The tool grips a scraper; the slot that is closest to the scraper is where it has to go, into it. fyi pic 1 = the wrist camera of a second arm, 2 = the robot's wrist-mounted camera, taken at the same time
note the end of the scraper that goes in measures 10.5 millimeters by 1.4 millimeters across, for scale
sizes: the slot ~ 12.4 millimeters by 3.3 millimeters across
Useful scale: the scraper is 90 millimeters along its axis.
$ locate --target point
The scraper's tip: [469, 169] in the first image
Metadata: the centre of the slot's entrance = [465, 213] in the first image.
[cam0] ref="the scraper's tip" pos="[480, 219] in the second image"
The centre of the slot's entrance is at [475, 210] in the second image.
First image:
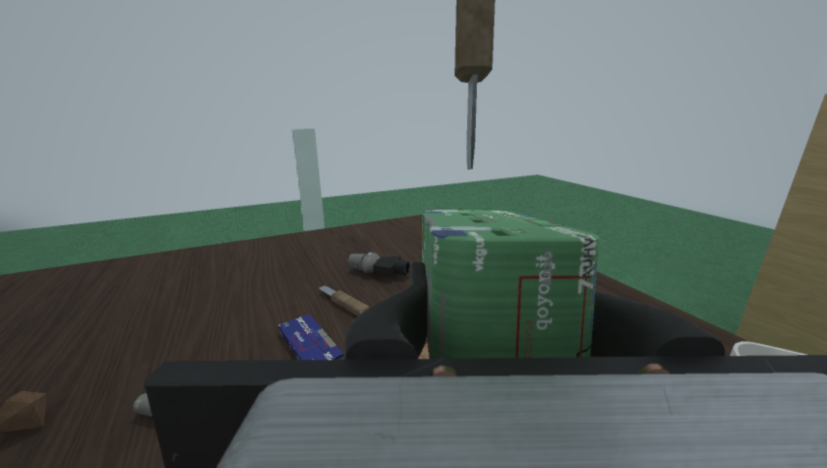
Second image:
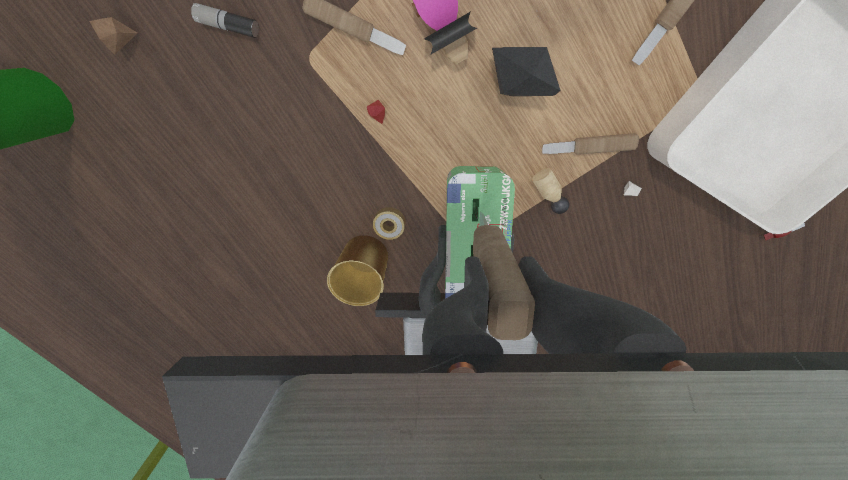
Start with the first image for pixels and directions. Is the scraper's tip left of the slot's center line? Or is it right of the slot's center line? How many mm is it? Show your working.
Tip at [469, 169], slot at [465, 213]
Gap along the axis ≈ 16.0 mm
Pushed straight in, it lands at [468, 214]
Its miss has a component of 3.3 px right
Scale that way ≈ 2.75 px/mm
Offset = 3.3 / 2.75 = 1.2 mm
=> right, 1.2 mm
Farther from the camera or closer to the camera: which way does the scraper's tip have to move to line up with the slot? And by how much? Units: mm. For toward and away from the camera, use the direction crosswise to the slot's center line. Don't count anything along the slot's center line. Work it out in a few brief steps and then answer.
The first image: tip at [469, 169], slot at [465, 213]
The second image: tip at [480, 219], slot at [475, 210]
Let g be the gap along the axis, d the offset away from the first image's camera, and s the offset to the right in the first image
s ≈ 1.2 mm
In the first image it looks 15.9 mm out along the axis: 1.0 g + 0.08 d = 15.9
In the second image it looks 5.1 mm out along the axis: 0.24 g - 0.84 d + 0.48 s = 5.1
Solving: g = 16.0 mm, d = -0.8 mm
=> farther, 0.8 mm
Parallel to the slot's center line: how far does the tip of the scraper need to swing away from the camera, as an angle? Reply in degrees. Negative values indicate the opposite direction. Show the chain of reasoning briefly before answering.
Tip at [469, 169]
50 mm back along its center line: [474, 17]
If it were straight, that would be at [473, 19]
The difference has a component of 2.4 px closer to the camera
At about 1.39 px/mm, that's 2.4 / 1.39 = 1.7 mm
Its back end leans asin(1.7 / 50) = 2° that way, so its tip points farther from the camera
=> -2
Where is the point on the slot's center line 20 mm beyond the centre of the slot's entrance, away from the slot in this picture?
[466, 158]
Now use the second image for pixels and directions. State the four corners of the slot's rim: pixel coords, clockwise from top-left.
[472, 198], [479, 199], [478, 221], [472, 221]
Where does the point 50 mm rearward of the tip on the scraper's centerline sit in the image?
[493, 259]
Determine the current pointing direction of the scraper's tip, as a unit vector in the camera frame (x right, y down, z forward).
[0.03, -0.34, 0.94]
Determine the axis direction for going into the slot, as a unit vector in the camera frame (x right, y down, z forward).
[0.03, -0.31, 0.95]
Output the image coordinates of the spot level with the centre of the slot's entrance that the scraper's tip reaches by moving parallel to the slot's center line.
[477, 212]
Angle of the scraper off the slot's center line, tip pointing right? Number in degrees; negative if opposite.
0
